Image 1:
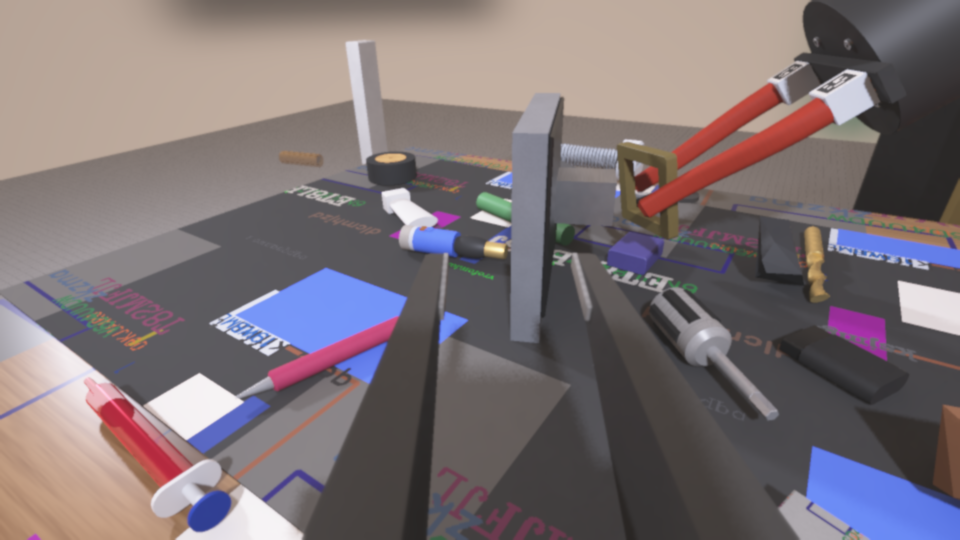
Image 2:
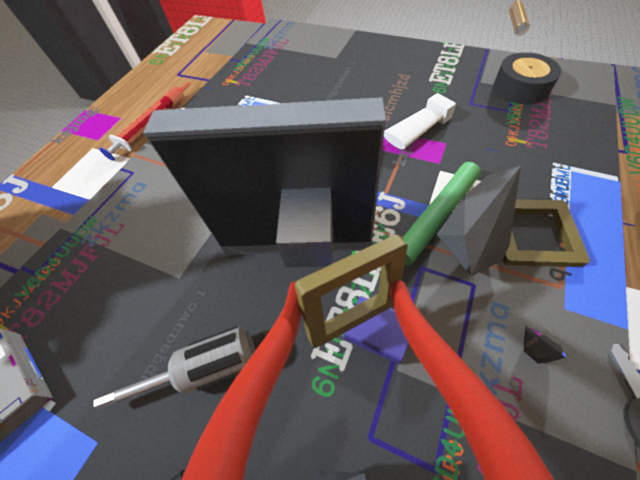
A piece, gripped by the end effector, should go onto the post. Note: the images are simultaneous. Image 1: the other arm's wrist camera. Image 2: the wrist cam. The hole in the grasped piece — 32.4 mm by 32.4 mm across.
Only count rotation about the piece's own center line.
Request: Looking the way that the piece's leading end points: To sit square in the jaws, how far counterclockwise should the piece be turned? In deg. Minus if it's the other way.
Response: -3
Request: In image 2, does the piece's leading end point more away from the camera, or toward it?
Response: away
